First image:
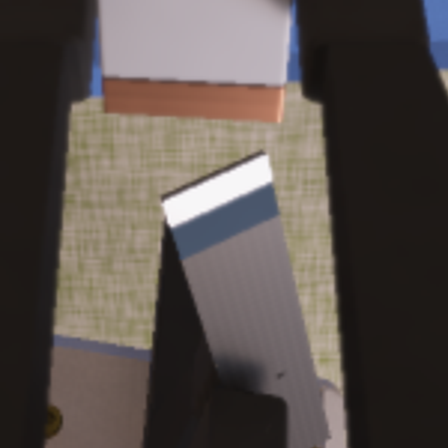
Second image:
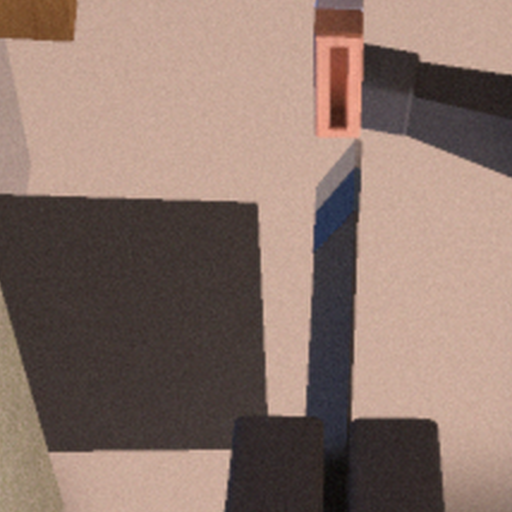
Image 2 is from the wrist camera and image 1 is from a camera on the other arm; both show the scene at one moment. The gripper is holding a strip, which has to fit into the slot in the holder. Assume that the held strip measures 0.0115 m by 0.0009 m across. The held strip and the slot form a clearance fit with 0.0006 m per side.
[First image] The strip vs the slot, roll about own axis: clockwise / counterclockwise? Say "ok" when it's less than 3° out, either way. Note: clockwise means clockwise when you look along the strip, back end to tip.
Clockwise
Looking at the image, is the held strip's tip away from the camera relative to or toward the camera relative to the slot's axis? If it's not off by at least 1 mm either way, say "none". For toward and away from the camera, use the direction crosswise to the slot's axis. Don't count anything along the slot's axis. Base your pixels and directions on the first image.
none
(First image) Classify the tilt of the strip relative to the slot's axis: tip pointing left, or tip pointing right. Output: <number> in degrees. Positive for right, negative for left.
-11
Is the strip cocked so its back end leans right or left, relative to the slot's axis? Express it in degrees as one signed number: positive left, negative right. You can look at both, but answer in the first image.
-11
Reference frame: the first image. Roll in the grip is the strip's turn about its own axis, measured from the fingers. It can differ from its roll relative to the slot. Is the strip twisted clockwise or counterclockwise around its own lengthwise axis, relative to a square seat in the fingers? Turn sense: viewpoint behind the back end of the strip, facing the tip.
Clockwise
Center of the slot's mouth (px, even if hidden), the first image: [194, 95]
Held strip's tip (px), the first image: [213, 175]
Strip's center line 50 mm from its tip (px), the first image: [281, 421]
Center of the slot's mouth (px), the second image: [337, 90]
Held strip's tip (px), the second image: [338, 164]
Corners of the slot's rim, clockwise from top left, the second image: [329, 48], [346, 48], [345, 128], [329, 128]
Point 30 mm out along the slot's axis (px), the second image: [331, 268]
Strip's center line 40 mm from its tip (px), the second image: [324, 470]
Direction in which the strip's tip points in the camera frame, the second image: [0.03, -0.93, 0.36]
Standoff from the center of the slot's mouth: 11 mm
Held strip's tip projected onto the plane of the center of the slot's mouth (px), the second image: [340, 102]
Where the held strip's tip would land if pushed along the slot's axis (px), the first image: [215, 99]
